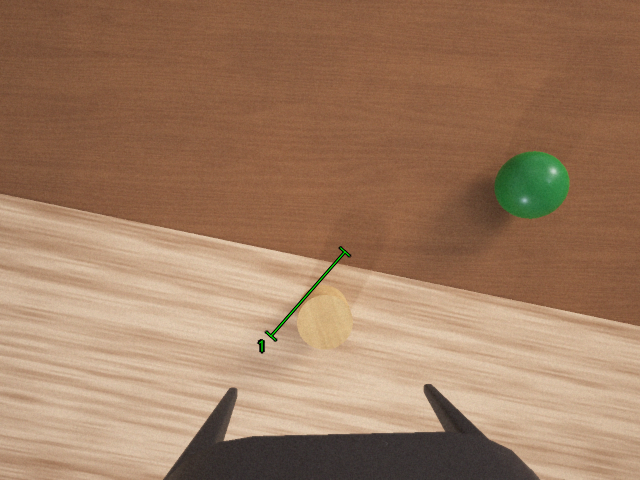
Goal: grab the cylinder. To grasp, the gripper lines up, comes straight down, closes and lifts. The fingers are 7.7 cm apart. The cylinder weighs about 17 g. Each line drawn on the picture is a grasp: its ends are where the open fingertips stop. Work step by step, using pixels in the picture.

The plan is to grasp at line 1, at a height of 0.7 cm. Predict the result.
Open fingertips: (271, 336) and (344, 251)
Way in: clear.
The fingers overlap it by 2.2 cm from their tips.
They meet a corner or a slope.
That's too steep for friction to hold.
Answer: It slips out as the fingers close.
